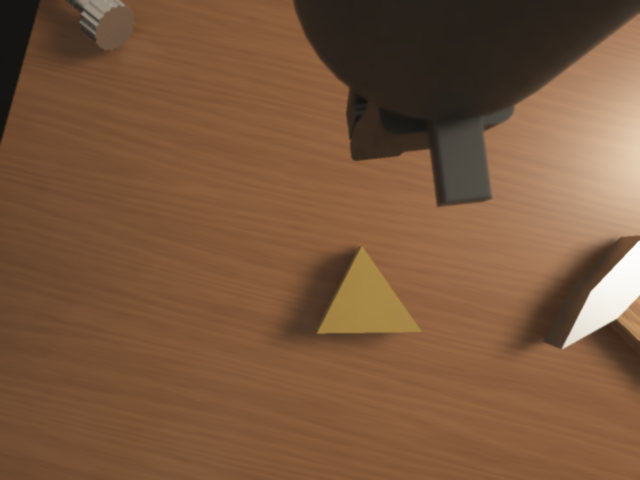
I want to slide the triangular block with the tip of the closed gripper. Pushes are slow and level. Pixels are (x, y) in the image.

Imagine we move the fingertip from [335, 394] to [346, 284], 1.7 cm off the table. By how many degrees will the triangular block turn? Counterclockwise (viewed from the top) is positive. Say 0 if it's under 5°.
-55
